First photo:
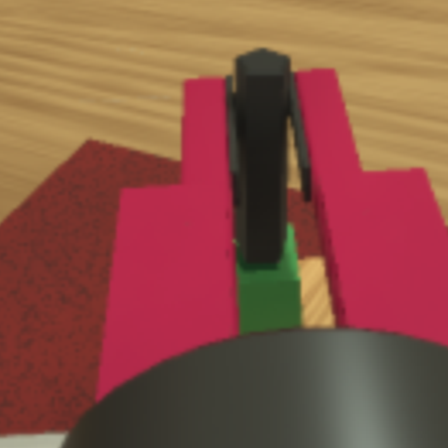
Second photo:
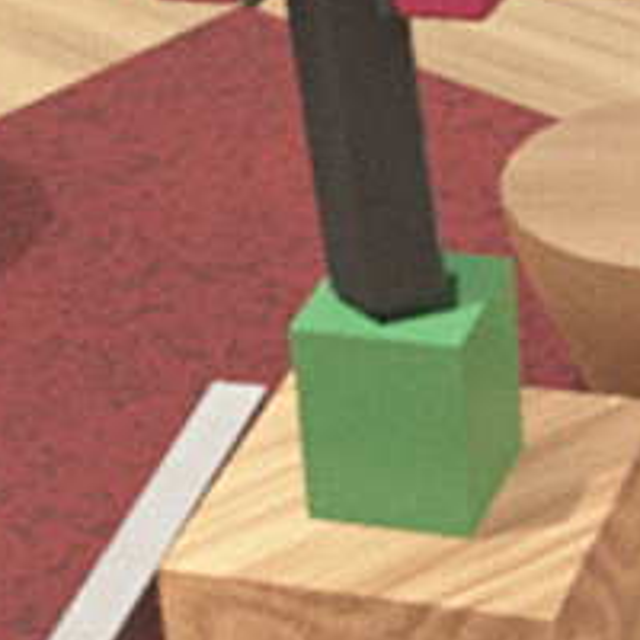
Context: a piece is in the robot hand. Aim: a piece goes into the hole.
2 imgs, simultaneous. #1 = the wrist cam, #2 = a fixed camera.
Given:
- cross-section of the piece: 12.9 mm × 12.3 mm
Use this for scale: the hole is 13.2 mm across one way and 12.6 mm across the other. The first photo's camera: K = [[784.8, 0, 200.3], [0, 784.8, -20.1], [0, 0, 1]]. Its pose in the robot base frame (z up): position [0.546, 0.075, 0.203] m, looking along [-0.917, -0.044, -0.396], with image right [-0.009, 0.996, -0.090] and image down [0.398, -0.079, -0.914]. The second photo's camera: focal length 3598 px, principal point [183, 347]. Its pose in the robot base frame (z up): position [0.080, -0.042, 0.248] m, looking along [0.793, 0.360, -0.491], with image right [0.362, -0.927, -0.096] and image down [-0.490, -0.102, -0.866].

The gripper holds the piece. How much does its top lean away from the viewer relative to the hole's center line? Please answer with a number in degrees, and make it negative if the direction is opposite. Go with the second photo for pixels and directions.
+1
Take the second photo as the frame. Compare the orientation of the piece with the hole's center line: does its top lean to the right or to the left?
Left
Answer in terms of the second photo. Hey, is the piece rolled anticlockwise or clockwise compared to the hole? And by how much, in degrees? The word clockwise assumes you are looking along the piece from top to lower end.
0°
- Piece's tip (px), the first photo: [261, 249]
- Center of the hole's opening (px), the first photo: [258, 252]
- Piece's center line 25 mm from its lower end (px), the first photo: [262, 167]
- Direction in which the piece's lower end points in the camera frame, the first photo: [0.02, 0.92, 0.40]
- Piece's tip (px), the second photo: [394, 290]
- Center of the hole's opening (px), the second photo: [402, 293]
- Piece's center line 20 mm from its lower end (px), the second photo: [369, 120]
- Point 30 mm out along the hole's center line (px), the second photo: [383, 36]
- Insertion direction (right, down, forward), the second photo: [0.10, 0.87, 0.49]
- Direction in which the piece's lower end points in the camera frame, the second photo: [0.16, 0.87, 0.47]
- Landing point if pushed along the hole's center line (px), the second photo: [394, 294]
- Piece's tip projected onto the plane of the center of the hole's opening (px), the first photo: [261, 251]
